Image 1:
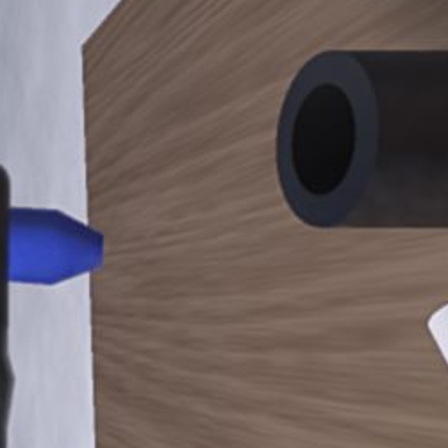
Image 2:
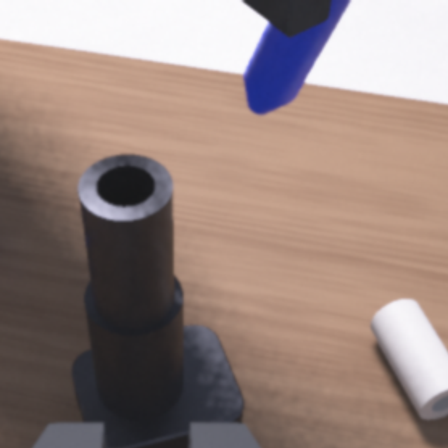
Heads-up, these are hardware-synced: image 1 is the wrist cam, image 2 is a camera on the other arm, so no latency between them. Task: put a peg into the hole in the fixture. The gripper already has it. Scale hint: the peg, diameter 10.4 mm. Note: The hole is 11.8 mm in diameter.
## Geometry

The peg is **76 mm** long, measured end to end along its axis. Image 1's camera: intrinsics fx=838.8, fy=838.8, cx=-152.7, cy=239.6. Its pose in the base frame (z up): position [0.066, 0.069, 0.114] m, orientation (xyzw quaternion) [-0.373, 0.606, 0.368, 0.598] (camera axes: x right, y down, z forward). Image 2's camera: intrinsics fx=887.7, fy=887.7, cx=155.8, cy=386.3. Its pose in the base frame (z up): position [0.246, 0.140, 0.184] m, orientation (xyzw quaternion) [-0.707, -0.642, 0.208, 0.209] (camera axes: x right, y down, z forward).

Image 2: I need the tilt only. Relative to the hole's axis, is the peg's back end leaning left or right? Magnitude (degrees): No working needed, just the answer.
Right, 16 degrees

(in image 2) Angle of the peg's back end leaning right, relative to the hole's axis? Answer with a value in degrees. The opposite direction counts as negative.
+16

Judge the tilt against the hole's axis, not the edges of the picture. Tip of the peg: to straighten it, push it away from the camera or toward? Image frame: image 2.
Toward

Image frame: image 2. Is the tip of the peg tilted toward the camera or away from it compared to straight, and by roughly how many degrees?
Away from the camera, 11°

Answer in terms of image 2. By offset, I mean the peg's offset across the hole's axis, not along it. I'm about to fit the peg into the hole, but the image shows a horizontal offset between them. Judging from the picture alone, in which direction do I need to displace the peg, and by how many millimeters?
Left, 25.0 mm.

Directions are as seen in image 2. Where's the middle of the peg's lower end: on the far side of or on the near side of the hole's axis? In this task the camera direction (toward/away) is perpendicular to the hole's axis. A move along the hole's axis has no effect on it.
Far side

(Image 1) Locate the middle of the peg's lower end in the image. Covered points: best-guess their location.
(102, 250)

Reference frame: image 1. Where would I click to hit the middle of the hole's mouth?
(321, 139)

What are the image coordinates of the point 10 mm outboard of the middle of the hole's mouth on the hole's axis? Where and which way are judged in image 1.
(227, 139)

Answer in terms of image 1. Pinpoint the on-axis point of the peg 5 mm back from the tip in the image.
(64, 248)

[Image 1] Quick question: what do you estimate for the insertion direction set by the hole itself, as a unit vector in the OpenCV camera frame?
[1.00, 0.00, 0.01]

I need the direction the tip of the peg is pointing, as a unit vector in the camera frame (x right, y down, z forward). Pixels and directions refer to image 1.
[0.95, 0.07, -0.31]

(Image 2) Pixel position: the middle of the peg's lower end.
(258, 105)

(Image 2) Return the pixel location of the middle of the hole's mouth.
(125, 186)

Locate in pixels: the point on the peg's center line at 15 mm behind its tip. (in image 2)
(290, 45)

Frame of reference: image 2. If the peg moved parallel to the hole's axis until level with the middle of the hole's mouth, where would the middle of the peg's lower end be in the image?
(252, 173)

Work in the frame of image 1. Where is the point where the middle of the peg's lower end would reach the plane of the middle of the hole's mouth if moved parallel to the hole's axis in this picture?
(224, 251)

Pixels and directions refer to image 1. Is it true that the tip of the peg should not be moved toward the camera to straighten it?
Yes

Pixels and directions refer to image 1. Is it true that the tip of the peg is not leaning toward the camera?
No

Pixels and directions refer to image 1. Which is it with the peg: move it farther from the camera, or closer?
Move it closer to the camera, 21.6 mm.

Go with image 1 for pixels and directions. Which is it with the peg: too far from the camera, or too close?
Too far from the camera, 21.6 mm.
